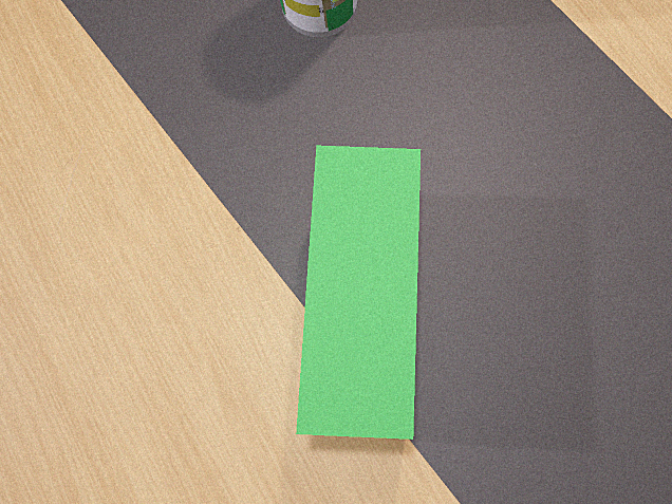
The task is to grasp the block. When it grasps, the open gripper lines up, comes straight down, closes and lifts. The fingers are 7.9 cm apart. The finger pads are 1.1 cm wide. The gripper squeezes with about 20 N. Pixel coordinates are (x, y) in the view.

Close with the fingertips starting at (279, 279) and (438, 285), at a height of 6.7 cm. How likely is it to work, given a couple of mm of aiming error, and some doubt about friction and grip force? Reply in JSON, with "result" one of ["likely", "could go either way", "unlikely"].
{"result": "could go either way"}
